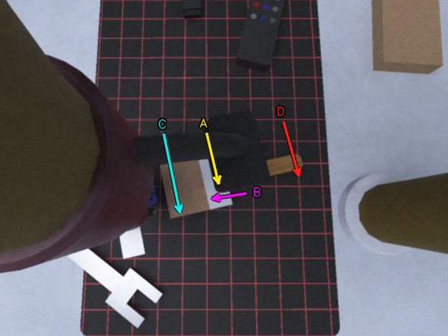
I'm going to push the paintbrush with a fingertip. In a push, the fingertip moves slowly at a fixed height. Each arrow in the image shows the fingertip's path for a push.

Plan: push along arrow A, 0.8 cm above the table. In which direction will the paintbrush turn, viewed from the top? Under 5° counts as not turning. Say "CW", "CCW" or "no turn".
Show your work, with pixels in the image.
The push goes from (206, 133) to (218, 183).
In the image, it goes mostly down.
The center of mass is at (218, 180).
The push's line passes through the center of mass.
Pushing down, through the center of mass, slides it with almost no turn.
Answer: no turn
